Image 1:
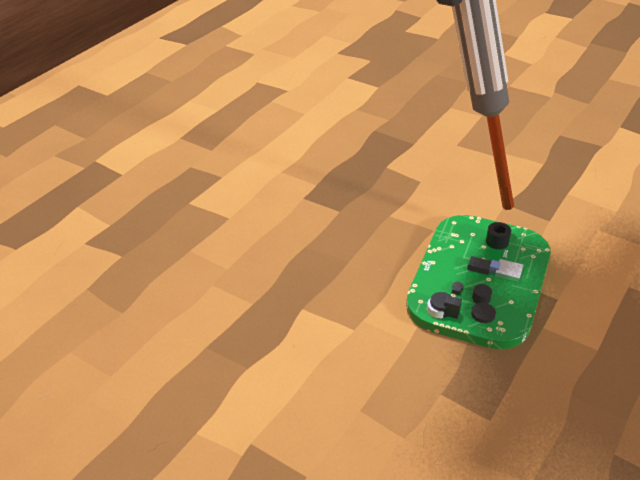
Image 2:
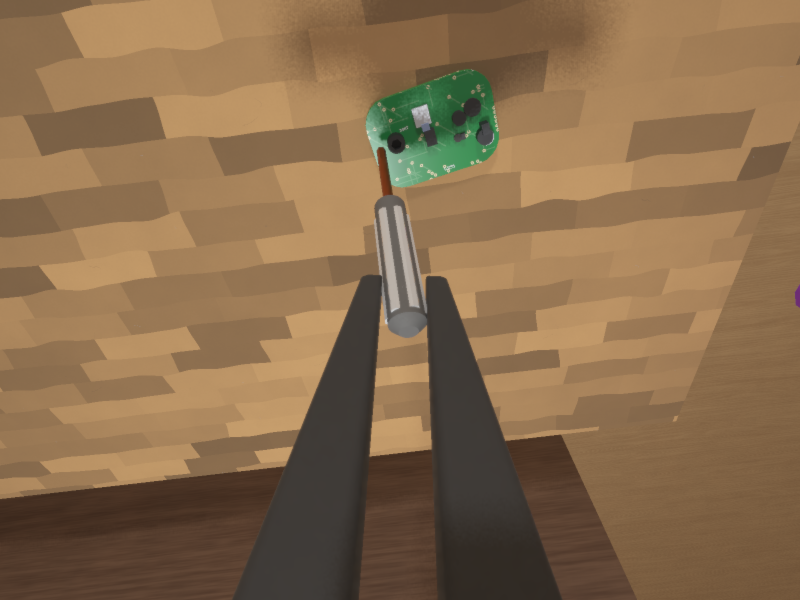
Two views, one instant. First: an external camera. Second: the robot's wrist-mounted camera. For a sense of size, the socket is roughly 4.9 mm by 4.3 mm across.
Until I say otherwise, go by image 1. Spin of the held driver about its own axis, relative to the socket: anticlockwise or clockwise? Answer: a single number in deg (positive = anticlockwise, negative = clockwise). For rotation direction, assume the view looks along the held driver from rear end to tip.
-18
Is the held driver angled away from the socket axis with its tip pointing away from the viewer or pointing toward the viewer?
Toward
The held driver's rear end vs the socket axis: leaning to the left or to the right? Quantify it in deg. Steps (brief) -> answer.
Tip at [508, 207]
50 mm back along its center line: [486, 80]
If it were straight, that would be at [531, 85]
The difference has a component of 45.6 px to the left
At about 3.15 px/mm, that's 45.6 / 3.15 = 14.5 mm
Its rear end leans asin(14.5 / 50) = 17° that way, so its tip points to the right
Final answer: 17° left
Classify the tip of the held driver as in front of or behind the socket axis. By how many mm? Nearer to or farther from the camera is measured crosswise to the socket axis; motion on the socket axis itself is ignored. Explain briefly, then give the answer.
Image 1: tip at [508, 207], socket at [499, 229]
Image 2: tip at [381, 150], socket at [396, 144]
Let g be the gap along the axis, d the offset away from image 1's camera, and s the offset to the right in image 1
s ≈ 1.7 mm
In image 1 it looks 8.2 mm out along the axis: 0.78 g + 0.63 d = 8.2
In image 2 it looks -7.4 mm across the axis (right is positive): -0.98 d - 0.19 s = -7.4
Solving: g = 4.7 mm, d = 7.2 mm
Final answer: 7.2 mm behind
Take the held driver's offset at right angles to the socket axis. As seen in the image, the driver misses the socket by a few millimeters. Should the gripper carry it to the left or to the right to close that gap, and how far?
To the left, 1.7 mm
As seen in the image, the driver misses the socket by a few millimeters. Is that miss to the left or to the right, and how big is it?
To the right, 1.7 mm
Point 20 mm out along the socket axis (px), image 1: [507, 184]
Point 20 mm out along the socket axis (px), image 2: [398, 156]
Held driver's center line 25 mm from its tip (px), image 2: [386, 183]
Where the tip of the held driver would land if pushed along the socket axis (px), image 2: [380, 147]
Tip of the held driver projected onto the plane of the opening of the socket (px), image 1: [506, 217]
